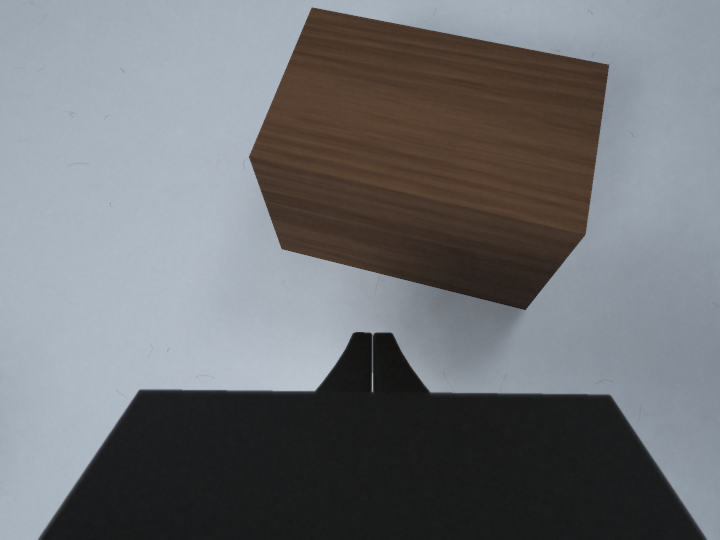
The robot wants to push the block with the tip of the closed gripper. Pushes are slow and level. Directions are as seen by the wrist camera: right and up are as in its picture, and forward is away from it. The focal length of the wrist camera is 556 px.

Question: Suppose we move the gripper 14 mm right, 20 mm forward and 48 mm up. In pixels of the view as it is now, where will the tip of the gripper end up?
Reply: (416, 181)

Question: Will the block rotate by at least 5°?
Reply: No.

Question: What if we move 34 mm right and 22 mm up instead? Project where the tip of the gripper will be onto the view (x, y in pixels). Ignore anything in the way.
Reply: (498, 263)

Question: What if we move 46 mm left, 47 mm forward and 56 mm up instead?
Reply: (241, 170)

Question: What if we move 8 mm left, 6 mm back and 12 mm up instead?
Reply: (342, 300)
